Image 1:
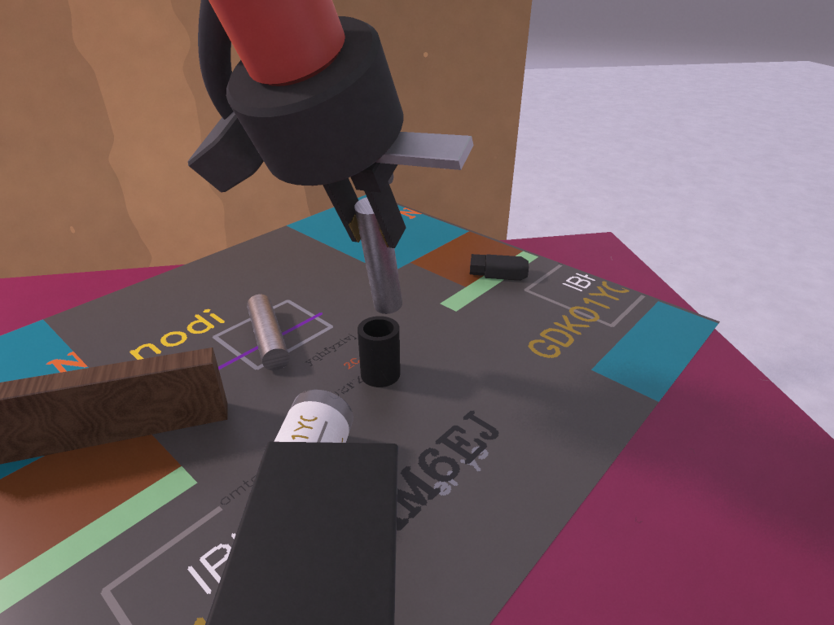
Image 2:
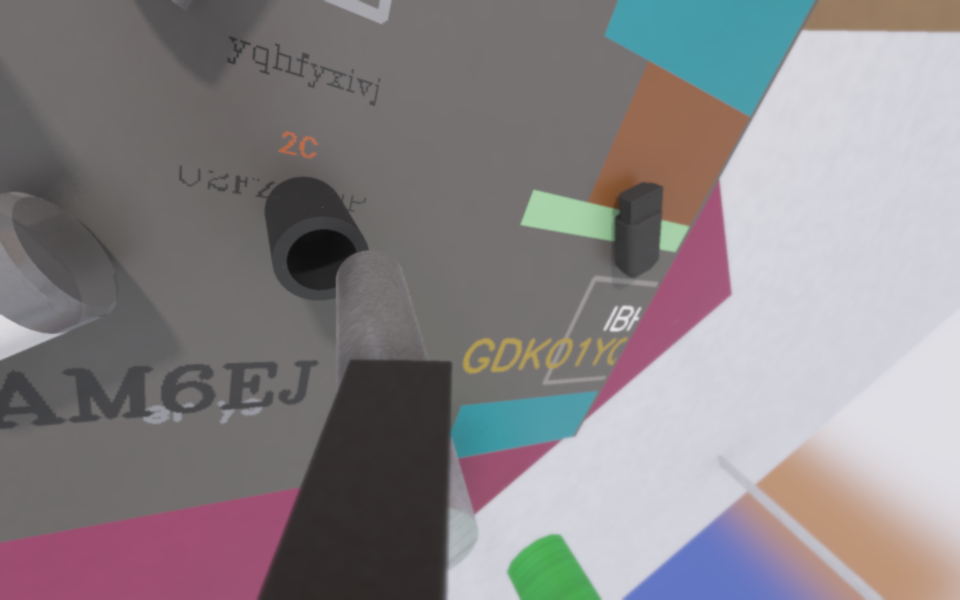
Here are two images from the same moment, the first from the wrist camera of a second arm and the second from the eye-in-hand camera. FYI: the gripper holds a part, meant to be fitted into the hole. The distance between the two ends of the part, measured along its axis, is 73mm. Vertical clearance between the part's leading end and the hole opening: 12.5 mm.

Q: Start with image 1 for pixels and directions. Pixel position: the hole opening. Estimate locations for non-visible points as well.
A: [378, 327]

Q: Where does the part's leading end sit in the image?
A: [388, 304]

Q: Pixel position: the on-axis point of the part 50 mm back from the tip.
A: [377, 239]

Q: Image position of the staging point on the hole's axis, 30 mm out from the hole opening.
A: [376, 287]

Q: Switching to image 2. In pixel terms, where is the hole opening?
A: [323, 260]

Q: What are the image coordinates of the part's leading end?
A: [370, 280]

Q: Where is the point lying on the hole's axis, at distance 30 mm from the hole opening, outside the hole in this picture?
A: [344, 317]

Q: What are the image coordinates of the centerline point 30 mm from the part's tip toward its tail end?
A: [380, 347]

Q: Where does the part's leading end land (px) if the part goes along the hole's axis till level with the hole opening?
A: [360, 260]

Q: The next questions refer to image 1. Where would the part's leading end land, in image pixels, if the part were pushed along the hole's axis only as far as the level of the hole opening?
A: [388, 320]

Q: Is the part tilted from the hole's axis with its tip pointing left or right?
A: right

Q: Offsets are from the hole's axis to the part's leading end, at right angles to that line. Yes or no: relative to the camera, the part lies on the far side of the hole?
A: Yes

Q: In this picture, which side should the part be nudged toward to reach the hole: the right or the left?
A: It should be nudged toward the left.

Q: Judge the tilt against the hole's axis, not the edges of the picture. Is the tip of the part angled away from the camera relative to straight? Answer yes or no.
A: yes

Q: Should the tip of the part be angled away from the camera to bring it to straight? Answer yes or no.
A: no

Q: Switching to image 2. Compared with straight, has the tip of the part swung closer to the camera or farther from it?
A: farther

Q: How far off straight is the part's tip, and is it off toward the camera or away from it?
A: 4°, away from the camera
